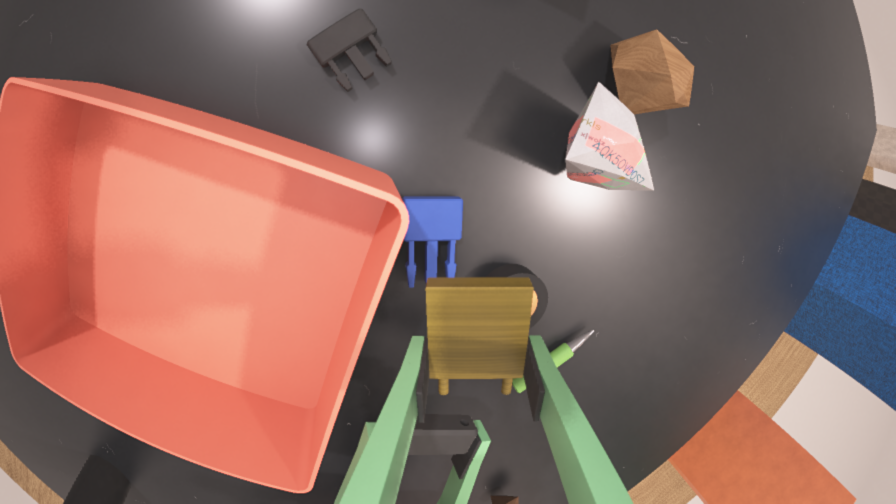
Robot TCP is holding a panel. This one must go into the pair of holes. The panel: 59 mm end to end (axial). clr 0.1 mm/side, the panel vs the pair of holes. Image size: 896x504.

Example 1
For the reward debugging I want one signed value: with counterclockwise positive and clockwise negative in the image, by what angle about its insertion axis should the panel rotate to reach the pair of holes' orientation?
19°

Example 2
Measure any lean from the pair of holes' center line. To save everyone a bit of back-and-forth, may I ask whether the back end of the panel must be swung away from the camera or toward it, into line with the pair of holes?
Away

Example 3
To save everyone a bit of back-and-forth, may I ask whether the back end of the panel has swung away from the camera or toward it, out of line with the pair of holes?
Toward

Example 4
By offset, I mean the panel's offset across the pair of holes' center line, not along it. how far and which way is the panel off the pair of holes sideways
9.5 mm right

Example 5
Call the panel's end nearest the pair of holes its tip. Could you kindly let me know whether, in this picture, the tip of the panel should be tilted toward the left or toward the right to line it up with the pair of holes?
The tip should be tilted toward the left.
